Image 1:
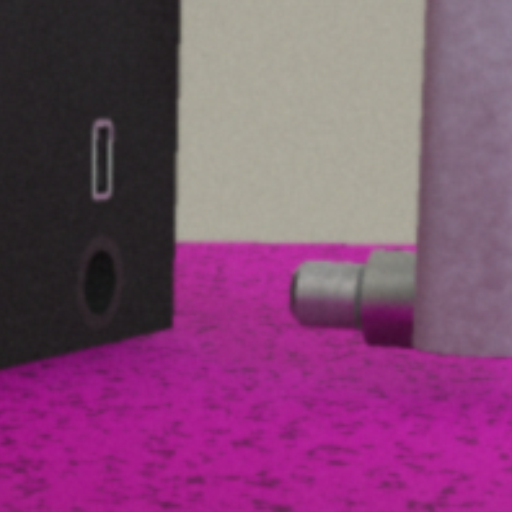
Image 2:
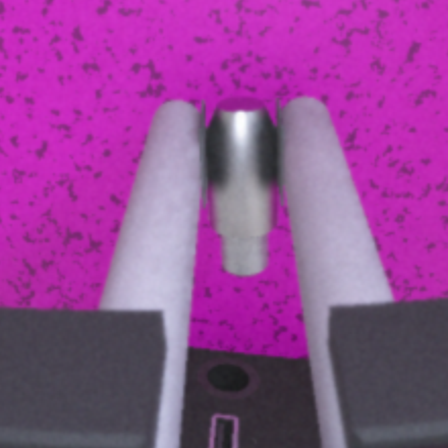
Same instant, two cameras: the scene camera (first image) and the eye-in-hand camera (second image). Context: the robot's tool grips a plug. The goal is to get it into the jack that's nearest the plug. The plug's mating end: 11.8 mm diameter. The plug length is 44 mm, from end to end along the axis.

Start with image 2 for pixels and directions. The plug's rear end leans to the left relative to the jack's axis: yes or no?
yes
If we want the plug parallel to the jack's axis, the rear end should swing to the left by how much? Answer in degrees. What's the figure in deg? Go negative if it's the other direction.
-8
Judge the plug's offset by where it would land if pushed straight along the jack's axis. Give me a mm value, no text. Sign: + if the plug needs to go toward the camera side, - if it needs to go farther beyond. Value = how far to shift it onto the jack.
-0.9
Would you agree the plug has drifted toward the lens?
Yes
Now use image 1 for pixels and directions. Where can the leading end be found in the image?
x=295, y=293
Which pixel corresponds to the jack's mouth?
x=100, y=282
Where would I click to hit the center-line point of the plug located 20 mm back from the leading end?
x=406, y=300
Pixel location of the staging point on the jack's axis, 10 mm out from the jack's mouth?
x=147, y=286
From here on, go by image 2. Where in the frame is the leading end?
x=245, y=267
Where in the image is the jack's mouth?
x=228, y=377
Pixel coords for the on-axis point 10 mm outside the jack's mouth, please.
x=232, y=352
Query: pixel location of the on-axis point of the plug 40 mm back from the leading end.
x=241, y=122
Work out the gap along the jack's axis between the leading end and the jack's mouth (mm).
39.6 mm
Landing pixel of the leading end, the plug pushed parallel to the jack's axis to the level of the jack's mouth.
x=228, y=379
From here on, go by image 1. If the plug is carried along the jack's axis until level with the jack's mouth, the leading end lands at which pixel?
x=100, y=277
